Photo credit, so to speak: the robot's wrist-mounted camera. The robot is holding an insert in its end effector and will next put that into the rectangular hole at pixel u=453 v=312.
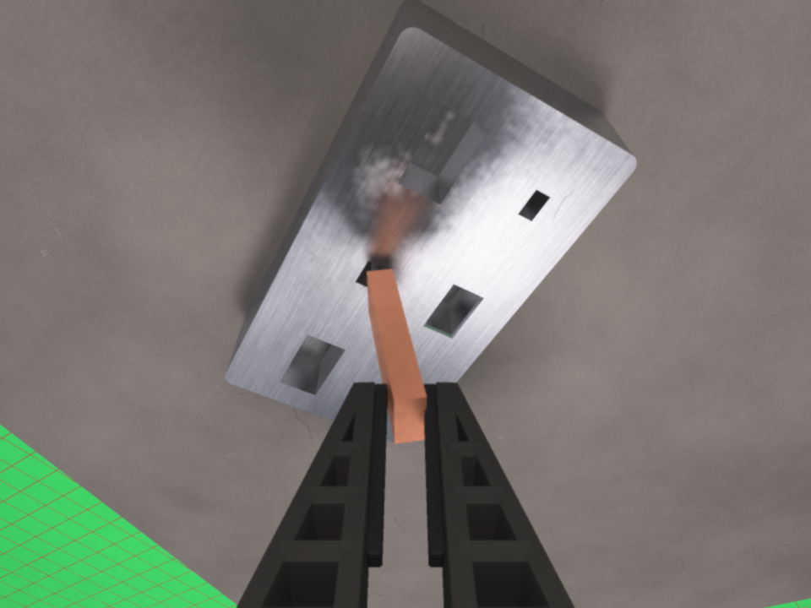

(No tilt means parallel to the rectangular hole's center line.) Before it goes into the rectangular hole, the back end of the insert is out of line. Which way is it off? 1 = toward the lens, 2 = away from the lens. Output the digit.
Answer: 2
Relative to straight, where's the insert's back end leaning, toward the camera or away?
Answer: It's leaning away from the camera.
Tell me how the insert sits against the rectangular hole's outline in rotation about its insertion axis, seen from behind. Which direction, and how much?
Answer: Counterclockwise, 29 degrees
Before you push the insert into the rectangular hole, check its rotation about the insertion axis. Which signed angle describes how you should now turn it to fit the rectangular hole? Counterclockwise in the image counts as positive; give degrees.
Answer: -29°
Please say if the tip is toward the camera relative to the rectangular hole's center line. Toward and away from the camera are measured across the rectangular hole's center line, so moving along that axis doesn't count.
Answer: Yes
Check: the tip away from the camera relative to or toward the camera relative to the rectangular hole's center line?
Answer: Toward
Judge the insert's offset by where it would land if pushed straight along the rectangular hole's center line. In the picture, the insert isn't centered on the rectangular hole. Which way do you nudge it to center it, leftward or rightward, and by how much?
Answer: Rightward, 17 mm
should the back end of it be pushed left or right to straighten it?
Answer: left
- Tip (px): (380, 291)
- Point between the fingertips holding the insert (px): (405, 390)
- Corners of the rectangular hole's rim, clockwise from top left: (454, 286), (481, 298), (451, 336), (425, 325)
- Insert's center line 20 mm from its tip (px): (393, 350)
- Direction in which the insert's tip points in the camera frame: [-0.17, -0.62, 0.76]
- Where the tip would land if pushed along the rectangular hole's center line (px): (380, 283)
